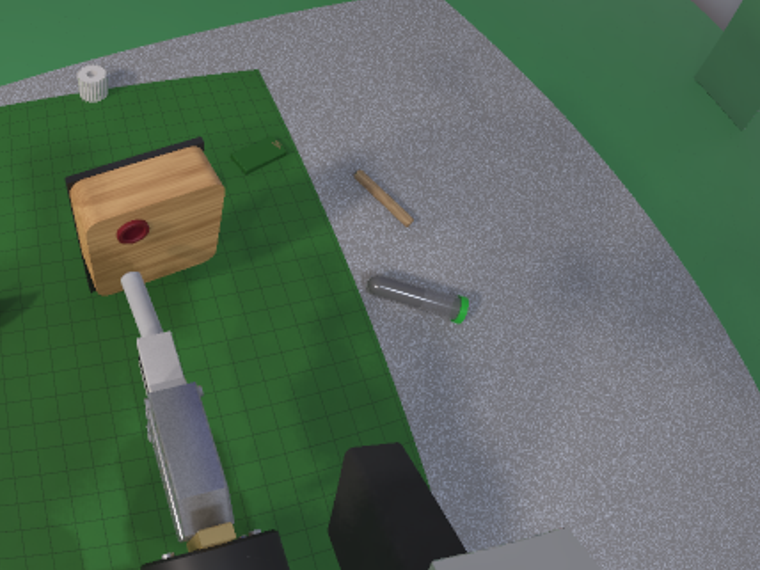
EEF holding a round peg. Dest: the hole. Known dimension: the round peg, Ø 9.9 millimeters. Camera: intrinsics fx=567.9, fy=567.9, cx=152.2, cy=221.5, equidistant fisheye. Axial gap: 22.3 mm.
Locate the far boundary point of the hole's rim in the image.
x=136, y=239
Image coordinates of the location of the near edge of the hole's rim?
x=131, y=228
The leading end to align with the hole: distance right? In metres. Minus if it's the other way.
0.0098
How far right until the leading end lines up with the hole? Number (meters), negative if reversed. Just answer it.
0.0098
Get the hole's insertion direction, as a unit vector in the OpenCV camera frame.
[-0.36, -0.76, 0.53]
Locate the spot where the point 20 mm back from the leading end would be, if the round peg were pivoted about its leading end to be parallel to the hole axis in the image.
x=145, y=311
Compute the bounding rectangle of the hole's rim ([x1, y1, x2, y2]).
[123, 227, 144, 241]
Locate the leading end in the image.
x=130, y=276
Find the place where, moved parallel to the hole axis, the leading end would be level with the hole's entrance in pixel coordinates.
x=114, y=239
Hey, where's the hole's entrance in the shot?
x=134, y=234
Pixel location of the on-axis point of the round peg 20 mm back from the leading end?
x=144, y=312
